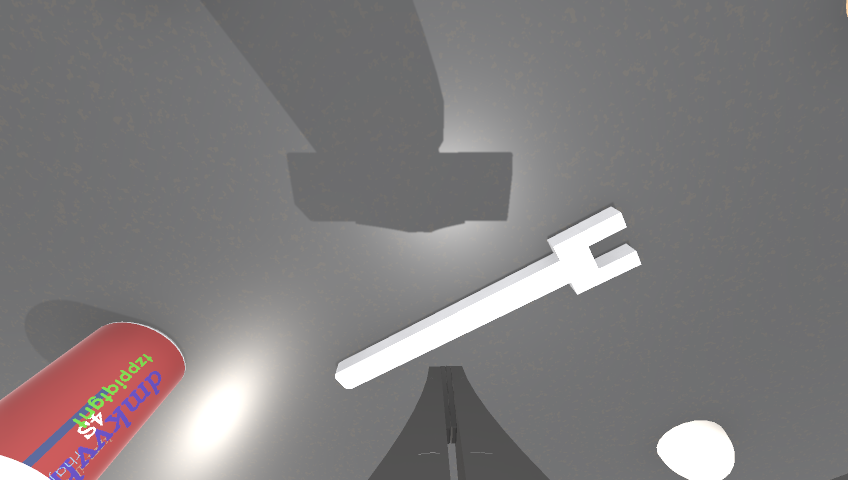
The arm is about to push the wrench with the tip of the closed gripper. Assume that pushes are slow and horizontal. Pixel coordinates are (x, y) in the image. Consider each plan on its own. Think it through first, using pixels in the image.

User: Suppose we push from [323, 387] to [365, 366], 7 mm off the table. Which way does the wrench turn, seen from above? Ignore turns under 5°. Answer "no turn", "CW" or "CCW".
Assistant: Center of mass: [482, 307]
The line of the push goes through the center of mass.
That leaves almost no lever to turn it.
Answer: no turn

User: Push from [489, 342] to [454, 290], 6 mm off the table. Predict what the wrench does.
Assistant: Center of mass: [482, 307]
Looking along the push, its line passes 12 mm left of the center of mass.
Pushing on the left turns it clockwise.
Answer: It slides, and turns clockwise by about 20° (seen from above).
